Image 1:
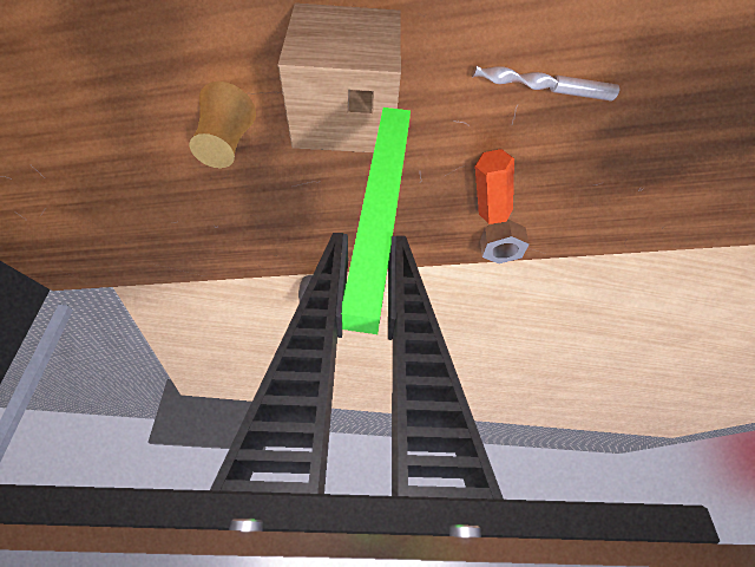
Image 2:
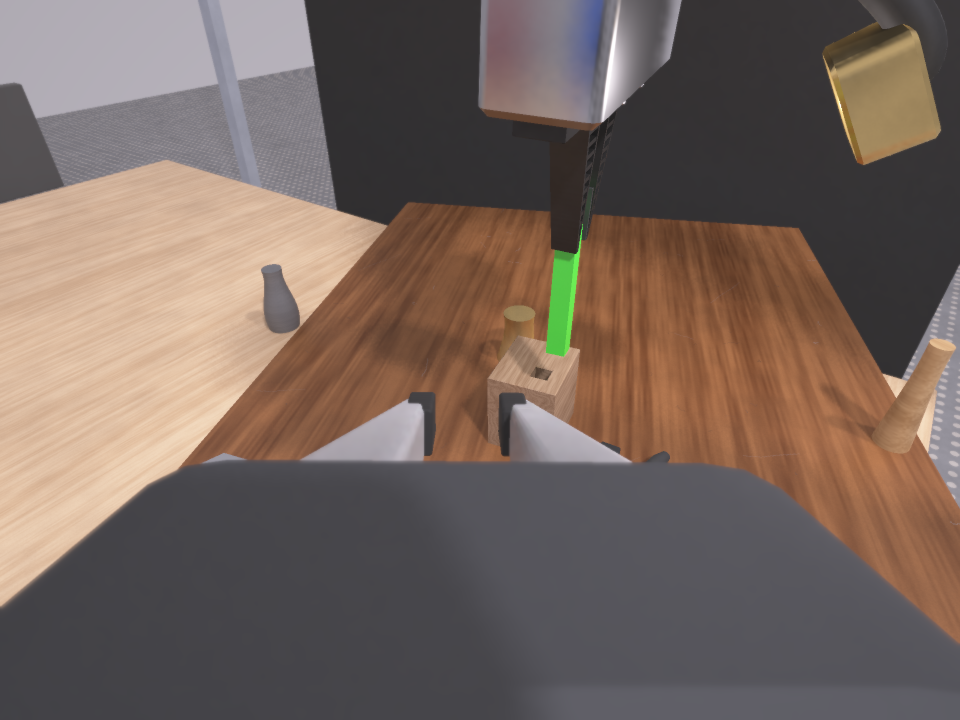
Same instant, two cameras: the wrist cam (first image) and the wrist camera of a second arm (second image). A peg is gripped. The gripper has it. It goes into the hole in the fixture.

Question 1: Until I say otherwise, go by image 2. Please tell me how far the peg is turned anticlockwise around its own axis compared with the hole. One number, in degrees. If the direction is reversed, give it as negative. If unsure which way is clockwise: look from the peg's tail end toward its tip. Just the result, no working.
0.3
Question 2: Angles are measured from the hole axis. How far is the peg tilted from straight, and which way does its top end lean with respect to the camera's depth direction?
6.4 degrees, top end away from the camera
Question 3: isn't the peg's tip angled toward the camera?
yes
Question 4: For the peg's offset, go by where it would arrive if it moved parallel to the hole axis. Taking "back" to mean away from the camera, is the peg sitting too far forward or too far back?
too far forward
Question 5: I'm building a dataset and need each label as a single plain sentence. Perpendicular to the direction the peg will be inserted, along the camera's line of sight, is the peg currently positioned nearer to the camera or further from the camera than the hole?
It is positioned nearer to the camera.
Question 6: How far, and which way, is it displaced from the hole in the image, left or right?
8.0 mm right
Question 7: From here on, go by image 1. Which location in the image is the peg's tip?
(395, 120)
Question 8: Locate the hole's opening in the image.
(360, 102)
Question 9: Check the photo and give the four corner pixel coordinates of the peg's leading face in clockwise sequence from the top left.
(383, 107), (410, 110), (407, 133), (381, 130)
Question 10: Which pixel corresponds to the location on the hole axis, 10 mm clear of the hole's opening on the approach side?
(358, 117)
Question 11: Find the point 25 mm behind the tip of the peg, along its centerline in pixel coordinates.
(387, 169)
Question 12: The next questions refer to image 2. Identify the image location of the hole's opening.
(541, 373)
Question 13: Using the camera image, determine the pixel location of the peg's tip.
(557, 350)
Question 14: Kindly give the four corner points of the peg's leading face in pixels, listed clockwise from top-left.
(551, 345), (569, 348), (563, 356), (545, 352)
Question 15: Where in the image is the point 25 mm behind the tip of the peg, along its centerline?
(561, 306)
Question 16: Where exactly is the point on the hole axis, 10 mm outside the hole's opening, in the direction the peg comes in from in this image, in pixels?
(542, 358)
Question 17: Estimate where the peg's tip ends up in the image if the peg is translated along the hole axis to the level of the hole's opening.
(554, 392)
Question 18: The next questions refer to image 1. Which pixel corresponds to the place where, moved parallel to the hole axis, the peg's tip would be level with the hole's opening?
(395, 76)
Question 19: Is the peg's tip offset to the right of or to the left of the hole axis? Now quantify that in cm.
1.42 cm right
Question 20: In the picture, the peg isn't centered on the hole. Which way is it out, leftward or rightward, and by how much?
Rightward, 14.2 mm
